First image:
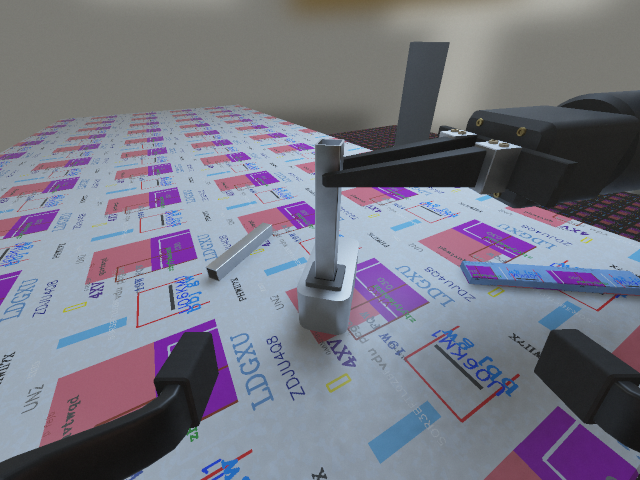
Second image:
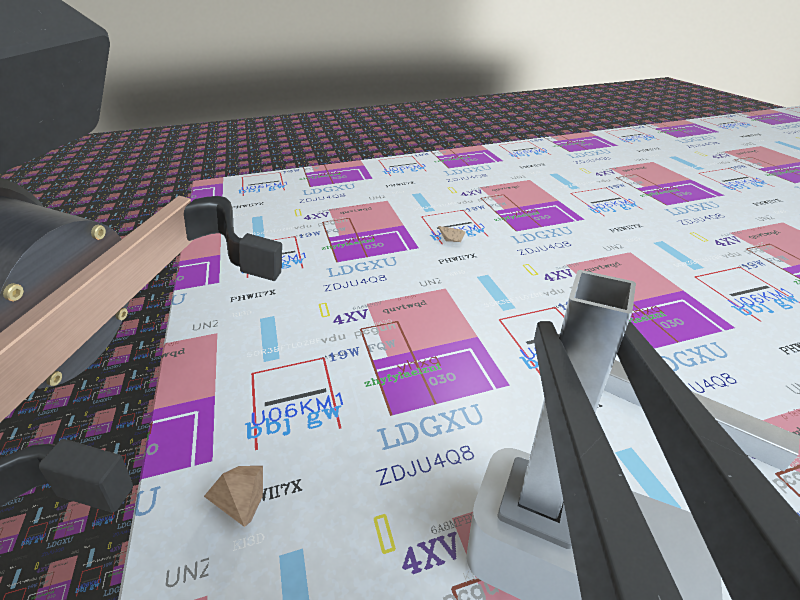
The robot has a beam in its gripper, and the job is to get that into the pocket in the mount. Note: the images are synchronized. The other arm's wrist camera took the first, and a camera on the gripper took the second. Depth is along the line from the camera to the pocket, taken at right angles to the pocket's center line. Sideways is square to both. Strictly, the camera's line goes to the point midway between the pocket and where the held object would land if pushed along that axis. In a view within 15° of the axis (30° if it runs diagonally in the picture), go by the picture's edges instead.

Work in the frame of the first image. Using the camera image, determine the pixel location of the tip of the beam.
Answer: (326,272)
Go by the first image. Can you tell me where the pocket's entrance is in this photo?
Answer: (326,273)
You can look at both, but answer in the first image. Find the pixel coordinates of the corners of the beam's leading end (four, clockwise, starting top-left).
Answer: (319,265), (336,268), (333,280), (314,277)
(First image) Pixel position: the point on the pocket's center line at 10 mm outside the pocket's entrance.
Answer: (326,263)
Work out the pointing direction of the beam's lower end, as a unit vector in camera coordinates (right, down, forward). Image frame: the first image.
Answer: [0.01, 0.82, 0.57]
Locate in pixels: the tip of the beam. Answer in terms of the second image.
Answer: (541,494)
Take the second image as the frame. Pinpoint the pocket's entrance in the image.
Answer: (542,496)
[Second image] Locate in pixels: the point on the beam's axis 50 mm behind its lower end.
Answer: (565,414)
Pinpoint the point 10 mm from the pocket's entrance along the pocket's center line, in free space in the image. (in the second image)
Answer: (546,482)
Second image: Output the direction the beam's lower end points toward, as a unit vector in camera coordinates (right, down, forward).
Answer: [0.03, 0.79, 0.61]
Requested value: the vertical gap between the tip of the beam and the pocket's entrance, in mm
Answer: 1 mm
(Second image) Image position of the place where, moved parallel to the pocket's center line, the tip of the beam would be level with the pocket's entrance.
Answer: (541,495)
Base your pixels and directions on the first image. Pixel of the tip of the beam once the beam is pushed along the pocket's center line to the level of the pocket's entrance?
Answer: (326,273)
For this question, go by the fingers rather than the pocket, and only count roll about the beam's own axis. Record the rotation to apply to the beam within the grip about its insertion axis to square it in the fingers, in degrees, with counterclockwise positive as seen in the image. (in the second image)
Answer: +25°
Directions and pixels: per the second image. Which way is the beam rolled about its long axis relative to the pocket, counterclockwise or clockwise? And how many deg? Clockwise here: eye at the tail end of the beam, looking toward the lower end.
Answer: Clockwise, 1 deg
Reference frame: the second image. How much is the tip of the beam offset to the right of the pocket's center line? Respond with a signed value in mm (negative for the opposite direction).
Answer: -1
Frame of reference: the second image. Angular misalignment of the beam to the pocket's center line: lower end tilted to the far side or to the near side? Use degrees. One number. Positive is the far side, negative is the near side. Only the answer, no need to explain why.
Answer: 1
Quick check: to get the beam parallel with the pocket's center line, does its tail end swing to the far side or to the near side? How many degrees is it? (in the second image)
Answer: Far side, 1 deg
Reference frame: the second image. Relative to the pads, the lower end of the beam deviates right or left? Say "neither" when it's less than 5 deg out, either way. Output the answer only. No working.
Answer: neither
